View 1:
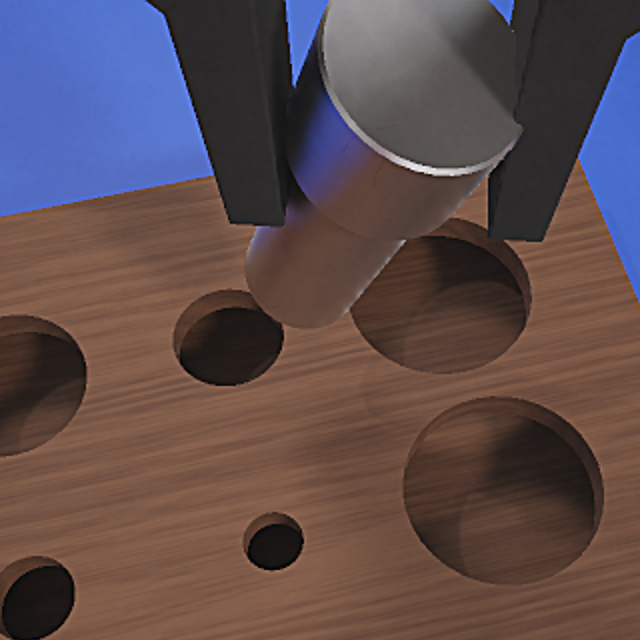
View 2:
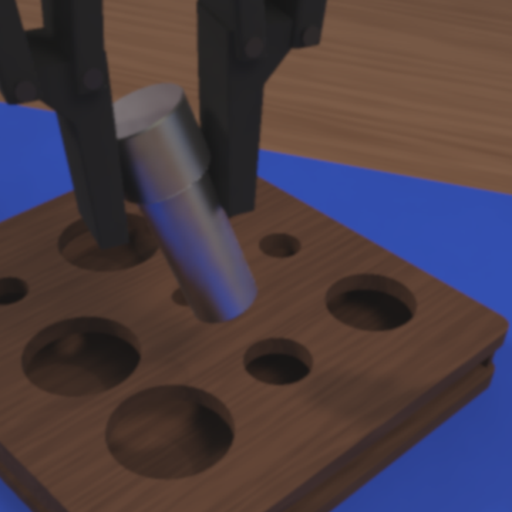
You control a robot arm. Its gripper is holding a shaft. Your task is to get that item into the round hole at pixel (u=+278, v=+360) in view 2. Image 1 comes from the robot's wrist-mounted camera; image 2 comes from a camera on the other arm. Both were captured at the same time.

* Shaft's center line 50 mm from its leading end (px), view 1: (389, 131)
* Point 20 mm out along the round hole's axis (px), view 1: (213, 284)
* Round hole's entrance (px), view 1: (228, 336)
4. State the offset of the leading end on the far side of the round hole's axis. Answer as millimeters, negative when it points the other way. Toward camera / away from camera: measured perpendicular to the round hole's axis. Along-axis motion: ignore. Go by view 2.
-5.6
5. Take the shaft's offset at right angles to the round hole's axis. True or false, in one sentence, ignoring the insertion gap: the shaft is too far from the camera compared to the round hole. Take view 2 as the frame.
False, it is not too far from the camera.
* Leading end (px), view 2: (226, 304)
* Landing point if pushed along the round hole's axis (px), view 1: (308, 352)
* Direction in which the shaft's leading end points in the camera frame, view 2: [0.35, 0.62, 0.70]
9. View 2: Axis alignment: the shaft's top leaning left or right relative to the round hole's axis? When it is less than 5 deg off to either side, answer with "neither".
Left
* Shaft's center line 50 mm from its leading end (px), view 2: (159, 160)
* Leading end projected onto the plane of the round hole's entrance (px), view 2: (227, 370)
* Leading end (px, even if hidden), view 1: (300, 276)
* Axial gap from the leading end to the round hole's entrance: 28.0 mm
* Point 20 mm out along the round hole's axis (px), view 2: (280, 314)
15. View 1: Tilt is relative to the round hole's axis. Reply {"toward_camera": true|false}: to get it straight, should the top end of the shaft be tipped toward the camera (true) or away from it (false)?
{"toward_camera": false}
